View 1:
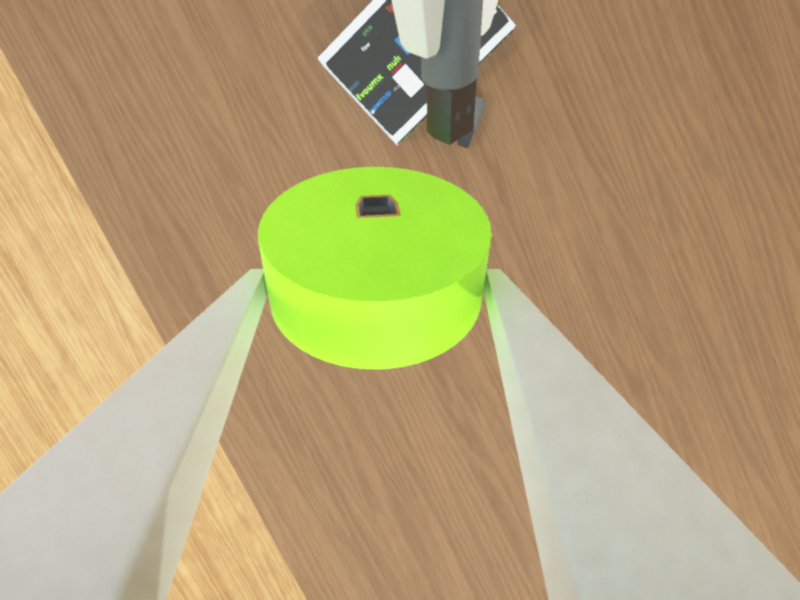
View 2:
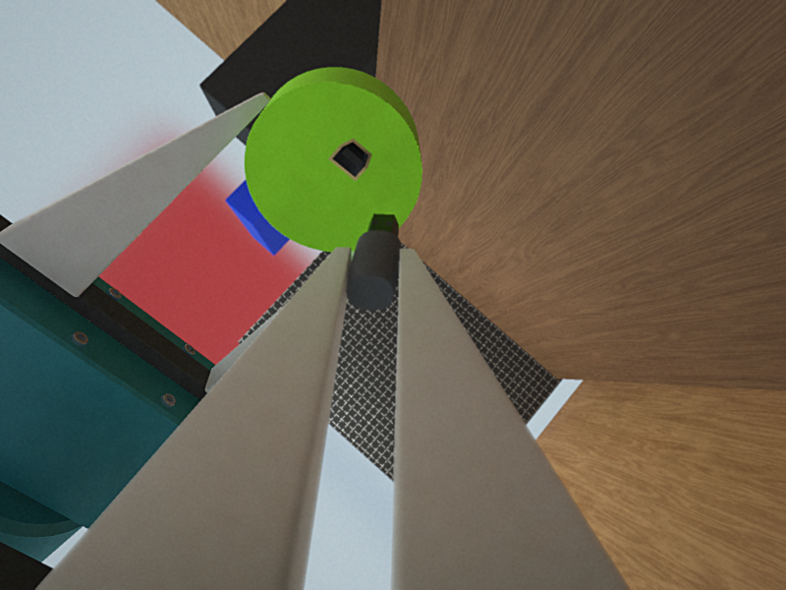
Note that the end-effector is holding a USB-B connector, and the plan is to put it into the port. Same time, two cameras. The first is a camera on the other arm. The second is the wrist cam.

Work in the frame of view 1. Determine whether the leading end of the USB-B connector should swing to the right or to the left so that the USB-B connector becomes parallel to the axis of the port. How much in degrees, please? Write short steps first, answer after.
Leading end at (448, 132)
20 mm back along its center line: (451, 36)
If it were straight, that would be at (456, 33)
The difference has a component of 5.4 px to the left
At about 5.33 px/mm, that's 5.4 / 5.33 = 1.0 mm
Its back end leans asin(1.0 / 20) = 3° that way, so its leading end points to the right
So: 3° left

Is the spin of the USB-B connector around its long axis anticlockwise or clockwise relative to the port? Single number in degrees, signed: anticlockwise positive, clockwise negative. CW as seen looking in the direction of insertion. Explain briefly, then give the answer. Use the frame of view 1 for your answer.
Across its leading end, its midline runs from (434, 127) to (461, 138)
Matched to the port, that would run from (445, 124) to (451, 141)
So it's rolled about 41° anticlockwise
So: 41

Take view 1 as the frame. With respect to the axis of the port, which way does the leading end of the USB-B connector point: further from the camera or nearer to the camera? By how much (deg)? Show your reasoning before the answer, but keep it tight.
If it were straight, the USB-B connector would be seen about 64° from end-on
It's seen about 60° from end-on
Its back end leans 64 - 60 = 4° nearer to the camera, so its leading end points further from the camera
So: 4° further

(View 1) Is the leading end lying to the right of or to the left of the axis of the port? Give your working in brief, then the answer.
Leading end at (448, 132), port at (377, 205)
Gap along the axis ≈ 19.2 mm
Pushed straight in, it lands at (442, 209)
Its miss has a component of 65.1 px to the right
Scale that way ≈ 4.26 px/mm
Offset = 65.1 / 4.26 = 15.3 mm
So: Right
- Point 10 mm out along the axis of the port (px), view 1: (376, 167)
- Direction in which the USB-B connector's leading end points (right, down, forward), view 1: [0.03, 0.70, 0.71]
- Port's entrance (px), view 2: (352, 158)
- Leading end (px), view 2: (384, 226)
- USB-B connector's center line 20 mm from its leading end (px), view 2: (376, 263)
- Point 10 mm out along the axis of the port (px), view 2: (350, 170)
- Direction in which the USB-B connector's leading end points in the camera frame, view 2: [0.08, -0.54, 0.84]
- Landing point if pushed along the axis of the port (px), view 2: (384, 197)

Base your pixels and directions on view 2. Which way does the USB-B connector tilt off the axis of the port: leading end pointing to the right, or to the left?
Right
